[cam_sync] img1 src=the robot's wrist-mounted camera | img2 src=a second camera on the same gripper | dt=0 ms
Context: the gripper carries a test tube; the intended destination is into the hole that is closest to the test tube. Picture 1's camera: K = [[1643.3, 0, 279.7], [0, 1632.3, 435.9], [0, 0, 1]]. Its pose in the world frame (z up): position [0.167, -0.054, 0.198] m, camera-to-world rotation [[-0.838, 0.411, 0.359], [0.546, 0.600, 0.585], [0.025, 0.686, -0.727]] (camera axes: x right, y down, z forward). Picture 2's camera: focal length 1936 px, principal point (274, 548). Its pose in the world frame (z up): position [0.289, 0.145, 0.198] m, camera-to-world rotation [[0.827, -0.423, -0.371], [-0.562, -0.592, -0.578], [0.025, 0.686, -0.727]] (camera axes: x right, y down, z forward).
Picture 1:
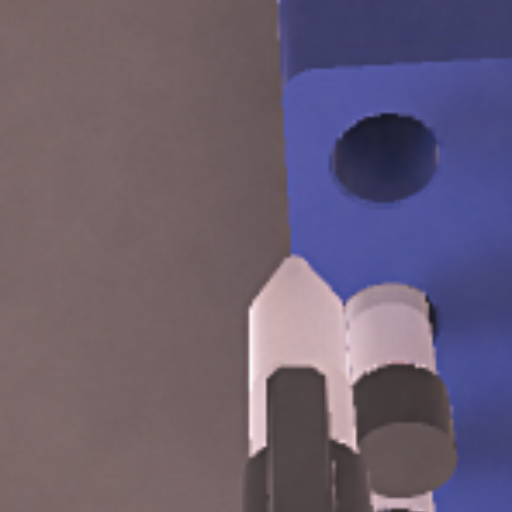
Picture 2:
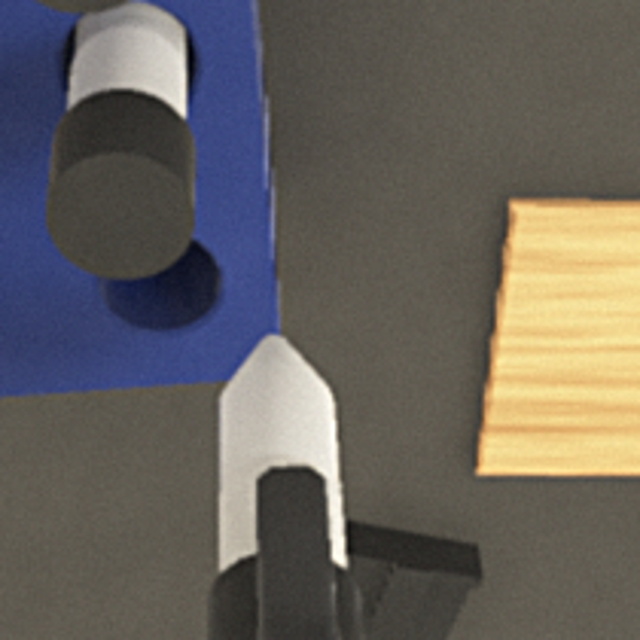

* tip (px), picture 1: (294, 265)
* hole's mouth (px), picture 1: (386, 161)
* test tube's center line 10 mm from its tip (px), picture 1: (296, 319)
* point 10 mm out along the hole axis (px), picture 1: (392, 209)
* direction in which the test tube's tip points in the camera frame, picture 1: [-0.02, -0.69, 0.73]
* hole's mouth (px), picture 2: (159, 284)
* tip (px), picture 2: (273, 346)
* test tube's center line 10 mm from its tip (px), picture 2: (276, 410)
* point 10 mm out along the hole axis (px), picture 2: (157, 342)
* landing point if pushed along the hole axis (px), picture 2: (269, 253)
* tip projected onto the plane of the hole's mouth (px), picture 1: (290, 187)

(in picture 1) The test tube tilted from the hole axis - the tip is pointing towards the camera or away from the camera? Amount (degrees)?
0.0°

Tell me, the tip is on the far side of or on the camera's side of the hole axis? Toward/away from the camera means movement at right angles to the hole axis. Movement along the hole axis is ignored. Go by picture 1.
far side

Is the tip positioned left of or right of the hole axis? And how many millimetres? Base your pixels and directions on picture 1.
12.1 mm left

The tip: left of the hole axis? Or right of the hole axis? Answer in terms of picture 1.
left

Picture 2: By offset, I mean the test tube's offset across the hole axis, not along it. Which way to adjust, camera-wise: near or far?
Far.
